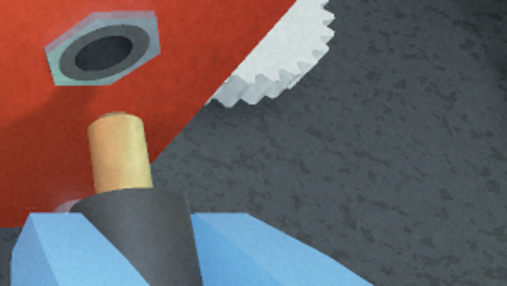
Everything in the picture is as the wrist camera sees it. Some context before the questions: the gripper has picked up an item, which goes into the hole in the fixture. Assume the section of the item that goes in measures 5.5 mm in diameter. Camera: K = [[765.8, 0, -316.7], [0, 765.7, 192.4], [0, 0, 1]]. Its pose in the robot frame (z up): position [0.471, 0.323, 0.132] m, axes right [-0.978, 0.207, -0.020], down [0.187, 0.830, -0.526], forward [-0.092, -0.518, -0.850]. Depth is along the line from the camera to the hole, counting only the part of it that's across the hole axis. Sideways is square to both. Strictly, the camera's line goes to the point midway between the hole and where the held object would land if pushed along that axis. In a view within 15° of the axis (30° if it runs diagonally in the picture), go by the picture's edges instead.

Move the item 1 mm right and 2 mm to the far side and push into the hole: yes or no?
No. That move goes the wrong way. Swing the item's tail end 9 degrees right and 3 degrees to the near side, pivoting on its tip. Move the item 1 mm right and 2 mm to the near side. Then push it straight in.
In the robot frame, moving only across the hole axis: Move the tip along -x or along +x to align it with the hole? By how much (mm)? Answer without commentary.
0 mm
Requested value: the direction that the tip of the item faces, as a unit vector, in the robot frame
[-0.30, -0.94, 0.13]
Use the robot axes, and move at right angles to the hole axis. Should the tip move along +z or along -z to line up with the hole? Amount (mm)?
2 mm +z
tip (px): (113, 120)
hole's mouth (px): (103, 53)
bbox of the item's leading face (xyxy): [94, 112, 133, 128]
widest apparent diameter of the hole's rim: 60 px
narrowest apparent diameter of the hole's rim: 31 px
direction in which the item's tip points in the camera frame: [0.10, -0.91, 0.40]
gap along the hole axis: 8 mm
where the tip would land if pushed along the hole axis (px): (94, 67)
